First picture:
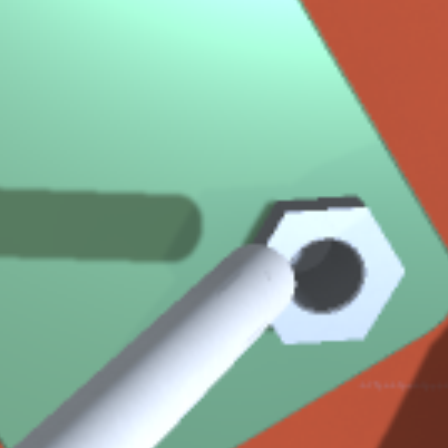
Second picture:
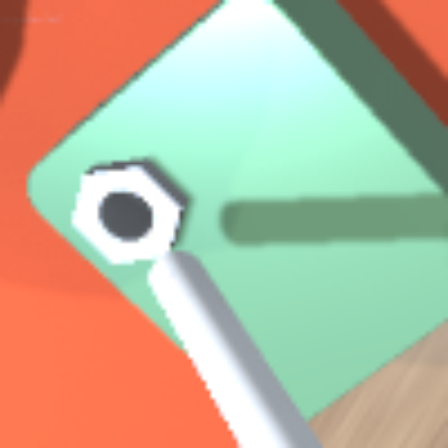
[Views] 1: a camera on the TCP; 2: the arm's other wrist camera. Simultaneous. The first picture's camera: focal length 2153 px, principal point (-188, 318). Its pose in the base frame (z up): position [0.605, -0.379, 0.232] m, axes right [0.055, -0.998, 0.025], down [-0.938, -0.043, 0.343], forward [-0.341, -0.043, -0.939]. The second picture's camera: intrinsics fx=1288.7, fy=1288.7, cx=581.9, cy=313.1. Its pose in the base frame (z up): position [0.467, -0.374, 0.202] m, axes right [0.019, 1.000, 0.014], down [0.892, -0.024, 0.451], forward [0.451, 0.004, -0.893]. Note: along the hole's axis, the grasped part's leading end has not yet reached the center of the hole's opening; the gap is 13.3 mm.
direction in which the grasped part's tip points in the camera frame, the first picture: [0.44, -0.27, 0.86]
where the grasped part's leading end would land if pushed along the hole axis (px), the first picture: (227, 238)
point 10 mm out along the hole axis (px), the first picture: (351, 310)
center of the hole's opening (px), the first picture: (325, 276)
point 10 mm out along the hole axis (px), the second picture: (104, 244)
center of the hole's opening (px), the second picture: (126, 216)
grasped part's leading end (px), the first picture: (256, 281)
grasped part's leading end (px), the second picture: (177, 275)
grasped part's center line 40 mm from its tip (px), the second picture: (259, 409)
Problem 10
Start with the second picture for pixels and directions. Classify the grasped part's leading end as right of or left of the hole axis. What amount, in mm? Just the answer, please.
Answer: right, 10.5 mm
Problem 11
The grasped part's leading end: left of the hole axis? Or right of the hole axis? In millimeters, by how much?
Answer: right, 10.5 mm
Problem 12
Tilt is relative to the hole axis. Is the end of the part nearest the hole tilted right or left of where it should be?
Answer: left
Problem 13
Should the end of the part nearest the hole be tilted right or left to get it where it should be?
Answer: right
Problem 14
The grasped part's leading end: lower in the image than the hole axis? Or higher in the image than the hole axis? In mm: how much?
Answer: lower, 3.4 mm
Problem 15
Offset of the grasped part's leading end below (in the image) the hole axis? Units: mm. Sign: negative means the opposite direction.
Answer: 3.4
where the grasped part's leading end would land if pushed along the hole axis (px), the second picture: (201, 237)
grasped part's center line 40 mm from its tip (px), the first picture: (122, 412)
